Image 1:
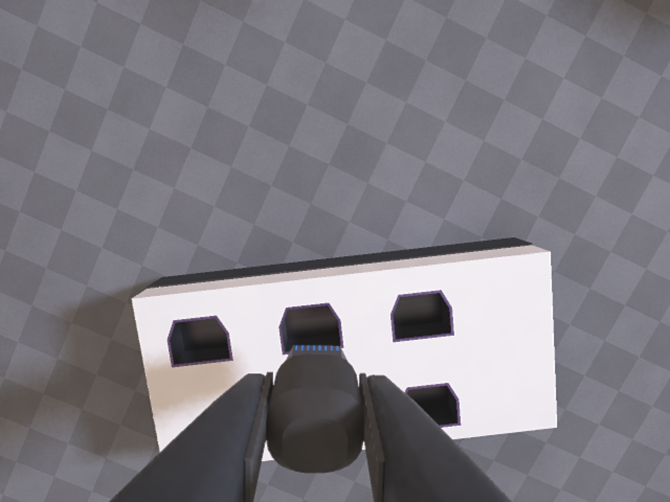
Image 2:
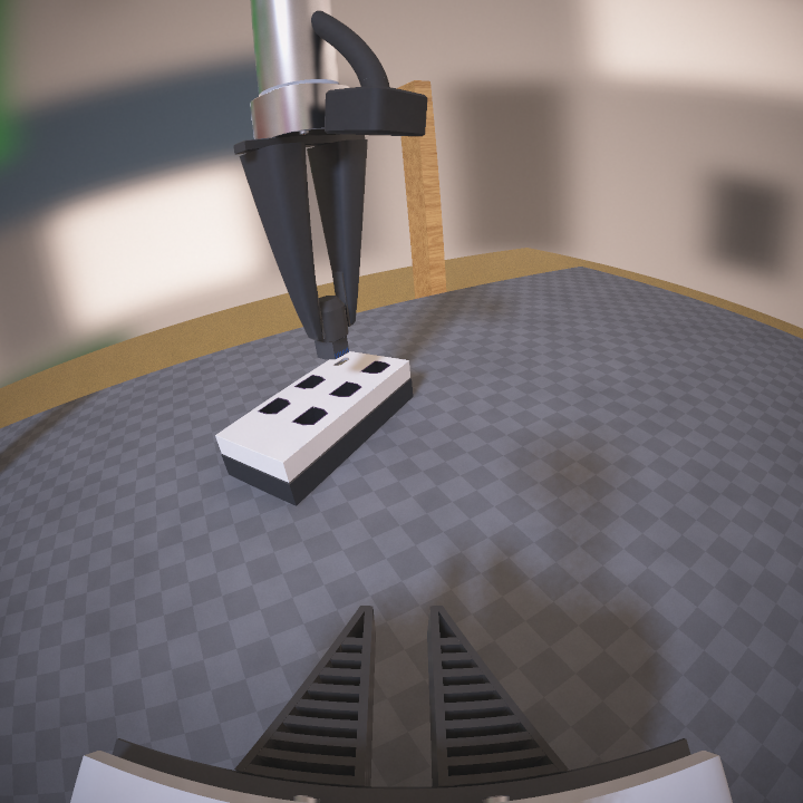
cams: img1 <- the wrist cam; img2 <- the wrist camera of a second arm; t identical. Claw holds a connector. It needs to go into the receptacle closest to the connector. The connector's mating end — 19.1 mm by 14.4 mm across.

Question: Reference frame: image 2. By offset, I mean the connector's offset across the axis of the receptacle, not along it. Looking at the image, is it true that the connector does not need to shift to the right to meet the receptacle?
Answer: No
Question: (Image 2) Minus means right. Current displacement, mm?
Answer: 3.9 mm
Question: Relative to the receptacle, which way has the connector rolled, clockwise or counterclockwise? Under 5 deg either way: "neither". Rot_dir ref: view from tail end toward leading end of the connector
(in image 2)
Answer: clockwise
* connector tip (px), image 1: [316, 369]
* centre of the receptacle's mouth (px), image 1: [310, 328]
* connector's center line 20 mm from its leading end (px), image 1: [315, 402]
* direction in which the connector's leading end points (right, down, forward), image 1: [-0.03, -0.16, 0.99]
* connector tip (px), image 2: [334, 354]
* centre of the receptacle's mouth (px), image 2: [346, 389]
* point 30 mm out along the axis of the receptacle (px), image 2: [340, 350]
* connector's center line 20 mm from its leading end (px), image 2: [330, 326]
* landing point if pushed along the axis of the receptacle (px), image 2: [341, 390]
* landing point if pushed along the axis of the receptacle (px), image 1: [317, 336]
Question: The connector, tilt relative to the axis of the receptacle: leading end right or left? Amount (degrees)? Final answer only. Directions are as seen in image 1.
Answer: 0 deg
